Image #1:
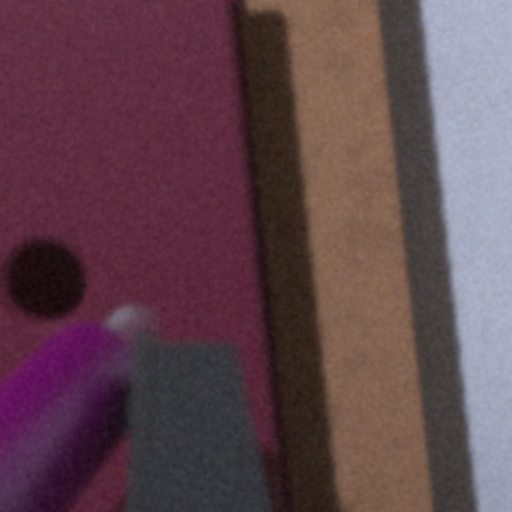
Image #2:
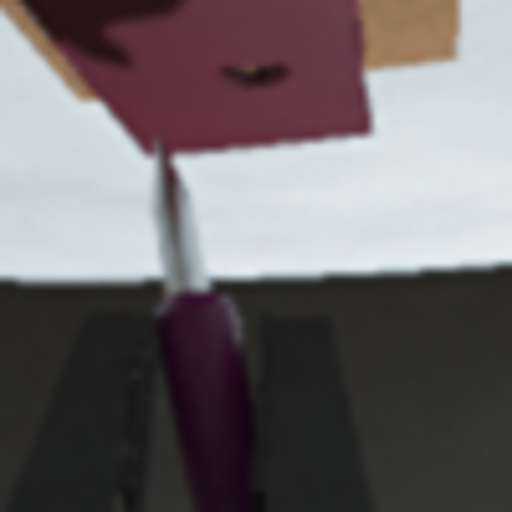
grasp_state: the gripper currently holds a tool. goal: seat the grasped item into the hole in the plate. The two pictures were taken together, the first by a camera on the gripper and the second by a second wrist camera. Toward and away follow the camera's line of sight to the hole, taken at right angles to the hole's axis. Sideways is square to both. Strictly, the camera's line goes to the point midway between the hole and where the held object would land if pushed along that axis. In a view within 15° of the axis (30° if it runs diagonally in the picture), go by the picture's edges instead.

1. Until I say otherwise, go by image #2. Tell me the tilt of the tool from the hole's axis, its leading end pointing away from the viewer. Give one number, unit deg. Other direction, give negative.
-1
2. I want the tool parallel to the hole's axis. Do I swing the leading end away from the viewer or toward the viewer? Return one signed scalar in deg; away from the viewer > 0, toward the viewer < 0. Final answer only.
1
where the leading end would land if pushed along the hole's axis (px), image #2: (157, 81)
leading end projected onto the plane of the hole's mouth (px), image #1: (163, 288)
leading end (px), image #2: (159, 140)
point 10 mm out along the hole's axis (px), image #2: (258, 160)
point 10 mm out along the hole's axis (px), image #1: (23, 321)
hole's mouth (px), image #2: (252, 74)
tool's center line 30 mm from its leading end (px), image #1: (43, 434)
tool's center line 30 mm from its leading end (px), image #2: (213, 410)
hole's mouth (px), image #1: (44, 285)
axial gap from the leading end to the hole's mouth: 6.9 mm
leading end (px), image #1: (155, 313)
